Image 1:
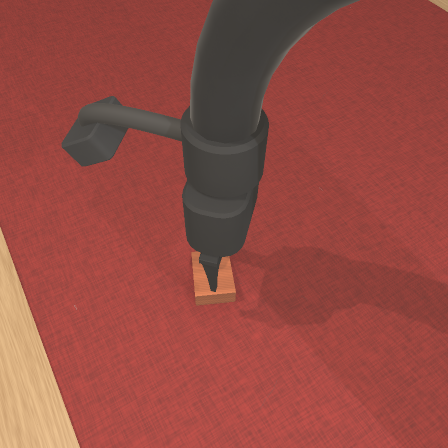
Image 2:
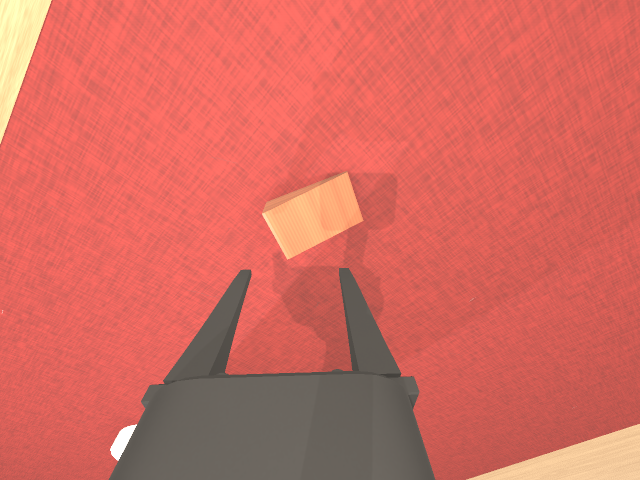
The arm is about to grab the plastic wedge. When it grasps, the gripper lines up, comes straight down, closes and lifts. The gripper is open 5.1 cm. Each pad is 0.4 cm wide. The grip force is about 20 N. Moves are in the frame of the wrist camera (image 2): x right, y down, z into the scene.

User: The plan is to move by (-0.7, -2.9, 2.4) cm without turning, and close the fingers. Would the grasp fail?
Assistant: Yes

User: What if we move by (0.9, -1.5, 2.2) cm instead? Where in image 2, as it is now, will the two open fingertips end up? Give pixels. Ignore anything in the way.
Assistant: (274, 245) and (350, 244)

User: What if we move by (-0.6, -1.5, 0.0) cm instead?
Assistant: (241, 246) and (328, 245)

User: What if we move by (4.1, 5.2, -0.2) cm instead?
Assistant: (322, 363) and (410, 361)

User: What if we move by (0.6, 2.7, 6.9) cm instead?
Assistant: (281, 293) and (340, 292)
